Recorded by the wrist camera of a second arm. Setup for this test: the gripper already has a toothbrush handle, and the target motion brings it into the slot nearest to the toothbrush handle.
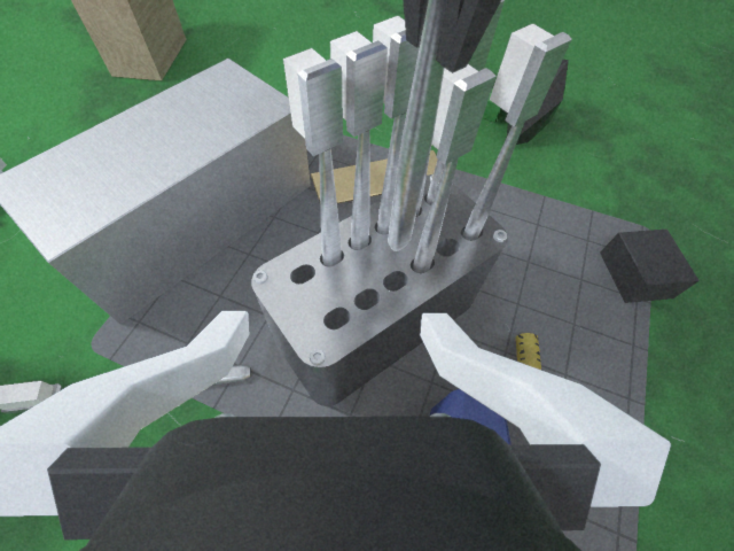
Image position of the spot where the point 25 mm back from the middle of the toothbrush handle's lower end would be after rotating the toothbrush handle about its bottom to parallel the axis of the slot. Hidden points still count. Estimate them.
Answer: [406, 197]
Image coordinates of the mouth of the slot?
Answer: [395, 280]
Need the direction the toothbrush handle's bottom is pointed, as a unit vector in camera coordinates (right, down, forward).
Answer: [-0.02, 0.50, 0.87]
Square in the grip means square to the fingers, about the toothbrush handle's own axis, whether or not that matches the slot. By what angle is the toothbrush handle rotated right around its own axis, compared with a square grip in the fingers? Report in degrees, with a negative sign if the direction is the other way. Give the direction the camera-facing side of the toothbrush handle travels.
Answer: -7.4
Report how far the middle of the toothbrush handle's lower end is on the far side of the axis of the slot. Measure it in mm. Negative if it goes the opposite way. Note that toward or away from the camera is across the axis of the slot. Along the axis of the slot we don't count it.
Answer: -3.6
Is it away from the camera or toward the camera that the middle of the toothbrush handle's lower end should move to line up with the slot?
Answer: away
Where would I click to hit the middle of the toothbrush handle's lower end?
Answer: [398, 246]
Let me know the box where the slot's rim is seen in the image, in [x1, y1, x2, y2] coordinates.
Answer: [382, 270, 408, 291]
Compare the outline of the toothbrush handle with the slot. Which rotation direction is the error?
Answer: Clockwise
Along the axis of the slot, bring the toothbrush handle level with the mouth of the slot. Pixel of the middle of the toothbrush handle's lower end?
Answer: [390, 287]
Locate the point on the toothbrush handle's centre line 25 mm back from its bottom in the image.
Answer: [406, 197]
